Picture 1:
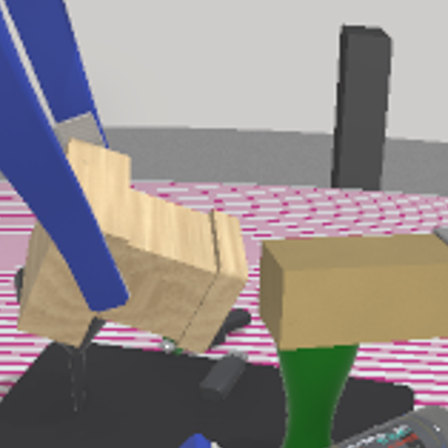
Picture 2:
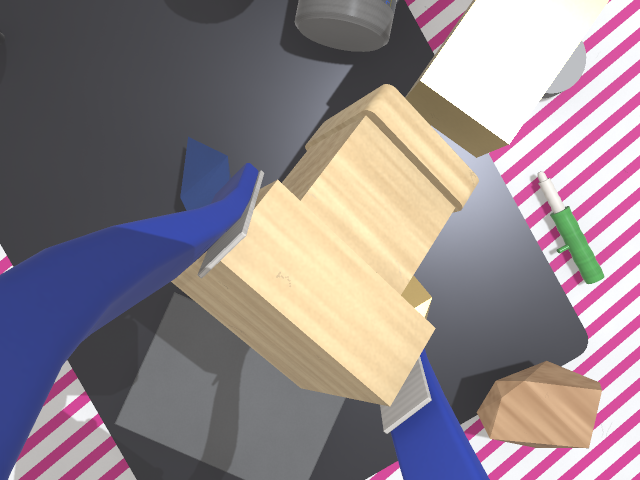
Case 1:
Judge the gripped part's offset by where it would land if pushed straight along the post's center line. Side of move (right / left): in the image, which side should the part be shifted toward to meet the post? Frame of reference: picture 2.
Right
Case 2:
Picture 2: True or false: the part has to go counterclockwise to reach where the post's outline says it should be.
True.
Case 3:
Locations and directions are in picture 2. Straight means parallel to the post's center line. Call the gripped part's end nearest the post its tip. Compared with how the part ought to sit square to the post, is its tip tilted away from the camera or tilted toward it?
Away from the camera
